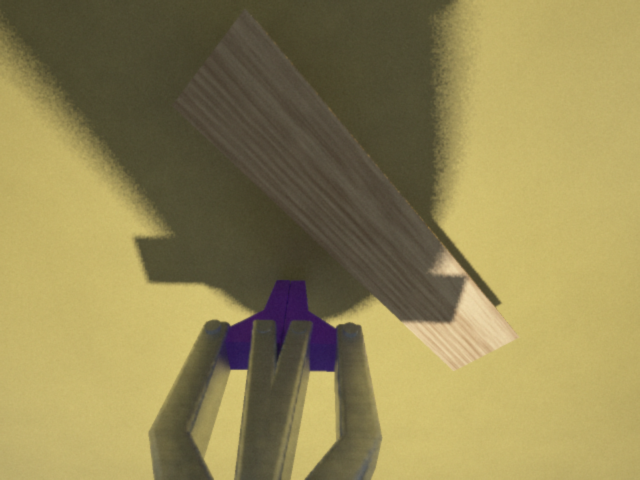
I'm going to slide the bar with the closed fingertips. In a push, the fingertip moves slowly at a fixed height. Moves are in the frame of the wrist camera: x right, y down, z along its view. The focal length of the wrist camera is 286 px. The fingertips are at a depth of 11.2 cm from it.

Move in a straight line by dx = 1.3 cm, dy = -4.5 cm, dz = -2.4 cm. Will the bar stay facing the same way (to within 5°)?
No.
